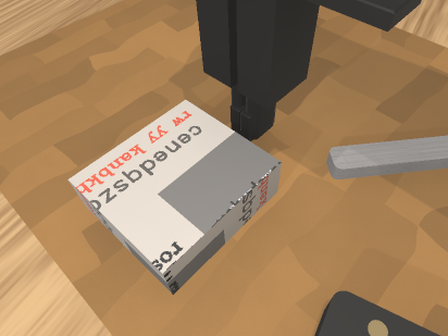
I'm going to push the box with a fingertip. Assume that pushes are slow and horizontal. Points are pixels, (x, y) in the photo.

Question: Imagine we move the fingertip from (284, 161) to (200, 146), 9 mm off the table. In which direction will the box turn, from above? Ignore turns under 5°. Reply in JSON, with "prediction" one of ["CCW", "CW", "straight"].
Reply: {"prediction": "CCW"}
